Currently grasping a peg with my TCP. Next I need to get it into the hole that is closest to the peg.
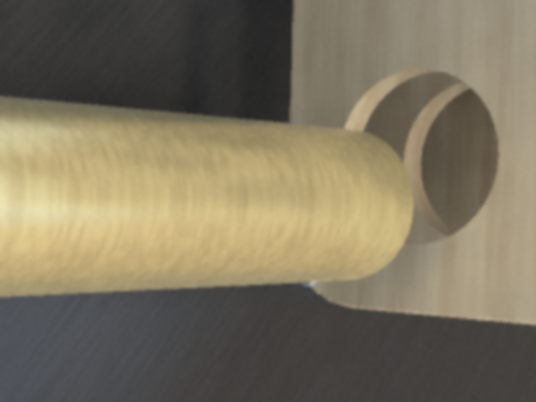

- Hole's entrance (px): (414, 156)
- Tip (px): (345, 204)
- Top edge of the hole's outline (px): (420, 68)
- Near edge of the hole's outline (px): (498, 159)
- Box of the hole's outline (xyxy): [339, 68, 498, 244]
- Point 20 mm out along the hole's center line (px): (347, 151)
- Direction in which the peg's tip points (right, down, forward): [0.74, 0.00, 0.68]
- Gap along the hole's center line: 8.4 mm
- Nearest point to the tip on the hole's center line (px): (387, 154)
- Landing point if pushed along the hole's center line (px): (372, 205)
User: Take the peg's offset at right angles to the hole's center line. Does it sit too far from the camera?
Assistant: Yes.
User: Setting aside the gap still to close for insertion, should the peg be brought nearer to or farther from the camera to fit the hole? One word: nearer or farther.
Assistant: nearer
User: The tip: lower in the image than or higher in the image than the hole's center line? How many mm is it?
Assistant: Lower, 8.5 mm
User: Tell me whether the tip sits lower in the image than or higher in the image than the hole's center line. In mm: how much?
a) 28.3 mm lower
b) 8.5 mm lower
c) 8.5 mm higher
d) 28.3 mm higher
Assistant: b
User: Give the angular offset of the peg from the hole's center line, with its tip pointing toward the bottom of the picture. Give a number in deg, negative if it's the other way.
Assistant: 0
